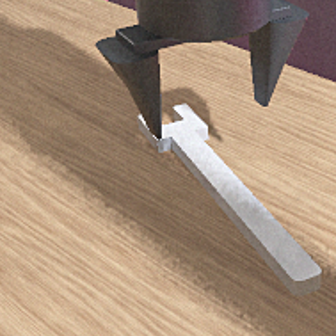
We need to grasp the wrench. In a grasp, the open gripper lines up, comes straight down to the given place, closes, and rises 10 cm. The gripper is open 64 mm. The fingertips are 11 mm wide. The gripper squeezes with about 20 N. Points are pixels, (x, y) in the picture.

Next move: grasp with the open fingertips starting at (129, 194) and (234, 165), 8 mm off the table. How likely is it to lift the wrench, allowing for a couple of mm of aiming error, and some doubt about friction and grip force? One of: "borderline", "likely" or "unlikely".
borderline
